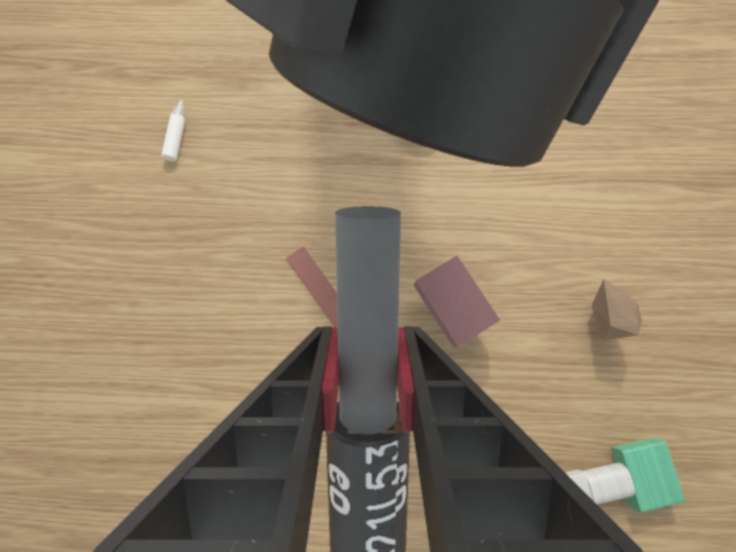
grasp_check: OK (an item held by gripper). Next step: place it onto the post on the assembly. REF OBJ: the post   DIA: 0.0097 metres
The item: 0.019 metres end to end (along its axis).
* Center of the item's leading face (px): (407, 106)
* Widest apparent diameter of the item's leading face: 291 px
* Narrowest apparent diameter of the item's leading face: 55 px
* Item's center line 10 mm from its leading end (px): (435, 29)
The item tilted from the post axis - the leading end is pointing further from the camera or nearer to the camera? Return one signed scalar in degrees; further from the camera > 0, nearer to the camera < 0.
12
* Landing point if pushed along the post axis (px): (405, 209)
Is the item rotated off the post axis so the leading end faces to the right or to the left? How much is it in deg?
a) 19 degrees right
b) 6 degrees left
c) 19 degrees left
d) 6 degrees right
c
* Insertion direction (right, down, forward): [0.00, 0.94, 0.33]
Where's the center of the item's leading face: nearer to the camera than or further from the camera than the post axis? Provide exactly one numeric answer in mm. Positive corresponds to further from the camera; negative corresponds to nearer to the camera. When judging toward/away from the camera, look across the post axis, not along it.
2.3
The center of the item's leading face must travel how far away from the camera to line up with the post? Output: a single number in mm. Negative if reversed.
-2.3
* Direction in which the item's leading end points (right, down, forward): [-0.32, 0.80, 0.50]
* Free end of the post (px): (368, 212)
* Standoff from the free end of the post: 14.6 mm
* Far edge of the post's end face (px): (369, 206)
